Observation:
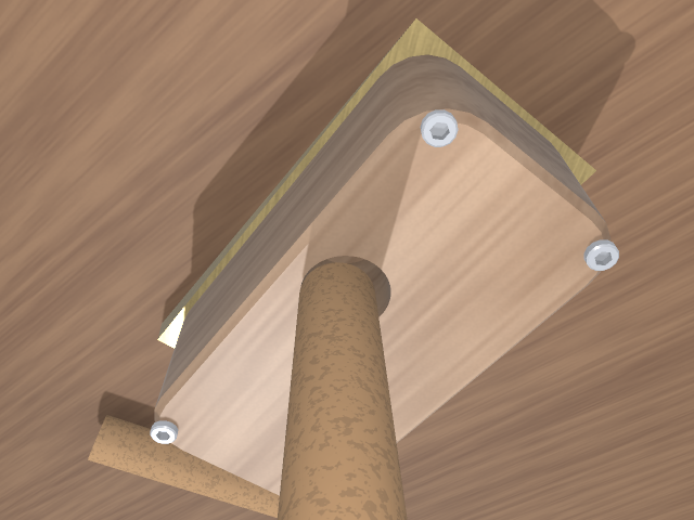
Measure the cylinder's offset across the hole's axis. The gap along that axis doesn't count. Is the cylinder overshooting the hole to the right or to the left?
left

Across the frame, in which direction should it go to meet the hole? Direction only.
right

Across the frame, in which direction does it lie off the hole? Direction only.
left

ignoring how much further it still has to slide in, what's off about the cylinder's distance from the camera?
it's too close

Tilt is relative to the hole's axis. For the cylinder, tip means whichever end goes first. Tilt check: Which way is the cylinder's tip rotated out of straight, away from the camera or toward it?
The tip is rotated 10° away from the camera.

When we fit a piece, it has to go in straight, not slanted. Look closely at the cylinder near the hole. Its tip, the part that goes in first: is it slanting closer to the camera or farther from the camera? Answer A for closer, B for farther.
B
